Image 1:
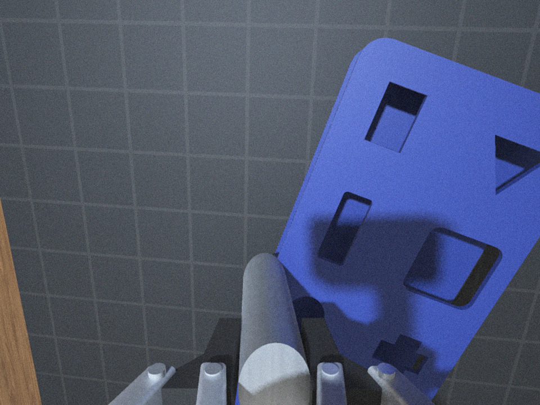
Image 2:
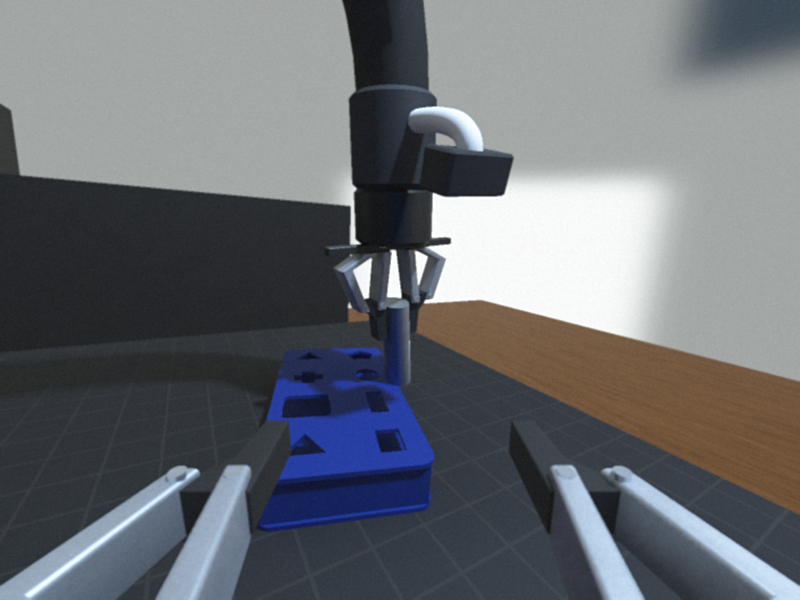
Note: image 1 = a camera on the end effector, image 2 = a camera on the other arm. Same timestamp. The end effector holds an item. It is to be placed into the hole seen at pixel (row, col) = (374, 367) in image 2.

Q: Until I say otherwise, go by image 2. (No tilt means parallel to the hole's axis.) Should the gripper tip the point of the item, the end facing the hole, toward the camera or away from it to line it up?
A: Toward the camera

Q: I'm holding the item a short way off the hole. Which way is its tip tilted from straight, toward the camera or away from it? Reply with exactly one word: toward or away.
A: away

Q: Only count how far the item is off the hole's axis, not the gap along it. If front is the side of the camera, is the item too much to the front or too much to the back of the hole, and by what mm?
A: Too much to the front, 10 mm.

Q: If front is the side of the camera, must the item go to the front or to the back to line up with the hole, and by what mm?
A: To the back, 10 mm.

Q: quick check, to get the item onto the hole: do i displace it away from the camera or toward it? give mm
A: away from the camera, 10 mm

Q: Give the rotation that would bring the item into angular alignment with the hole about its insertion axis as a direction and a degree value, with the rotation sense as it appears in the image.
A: clockwise 20 deg

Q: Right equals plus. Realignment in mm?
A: -27 mm

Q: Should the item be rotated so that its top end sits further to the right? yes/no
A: yes

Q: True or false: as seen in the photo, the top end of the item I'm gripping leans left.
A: True
